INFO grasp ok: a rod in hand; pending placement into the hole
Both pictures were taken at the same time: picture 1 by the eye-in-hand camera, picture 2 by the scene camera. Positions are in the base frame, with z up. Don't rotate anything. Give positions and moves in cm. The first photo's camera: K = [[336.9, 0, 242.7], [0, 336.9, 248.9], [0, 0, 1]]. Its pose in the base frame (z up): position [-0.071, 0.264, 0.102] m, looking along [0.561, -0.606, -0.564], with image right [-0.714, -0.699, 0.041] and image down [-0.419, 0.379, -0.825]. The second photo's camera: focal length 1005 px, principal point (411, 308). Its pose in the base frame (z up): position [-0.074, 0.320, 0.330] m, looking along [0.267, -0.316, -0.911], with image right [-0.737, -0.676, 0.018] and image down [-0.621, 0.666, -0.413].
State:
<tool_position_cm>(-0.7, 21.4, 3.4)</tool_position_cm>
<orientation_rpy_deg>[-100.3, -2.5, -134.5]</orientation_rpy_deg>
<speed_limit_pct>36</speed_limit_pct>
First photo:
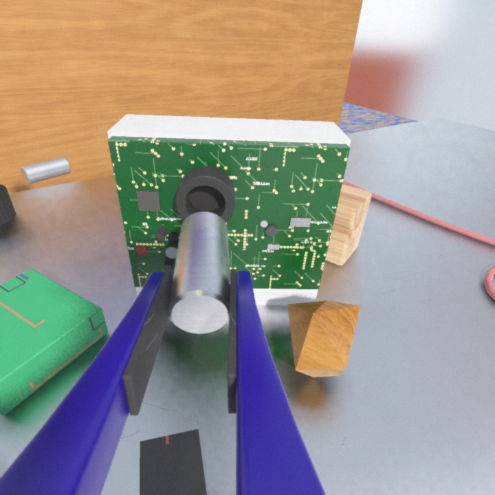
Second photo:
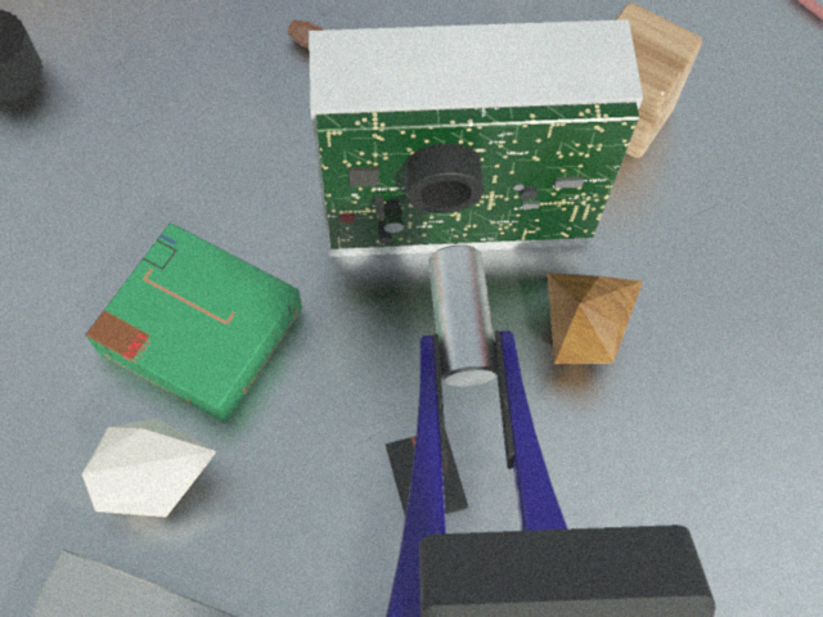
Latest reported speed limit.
36%
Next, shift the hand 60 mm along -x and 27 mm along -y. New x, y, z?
(-6.7, 18.7, 3.4)
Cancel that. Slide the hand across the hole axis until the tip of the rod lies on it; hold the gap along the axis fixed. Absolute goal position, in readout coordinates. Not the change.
(-0.6, 21.5, 3.3)
